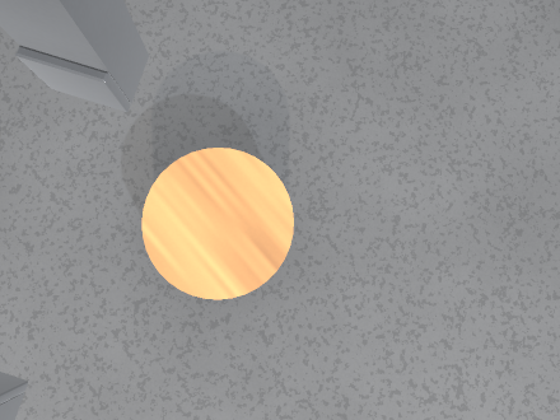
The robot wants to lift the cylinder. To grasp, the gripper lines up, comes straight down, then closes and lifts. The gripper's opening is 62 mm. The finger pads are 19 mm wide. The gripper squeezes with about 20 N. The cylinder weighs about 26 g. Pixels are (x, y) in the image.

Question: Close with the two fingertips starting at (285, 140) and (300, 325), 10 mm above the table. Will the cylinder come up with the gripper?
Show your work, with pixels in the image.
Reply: Way in: clear.
The fingers overlap it by 15 mm from their tips.
They only catch its edge, so the first finger pushes it aside.
Answer: No.
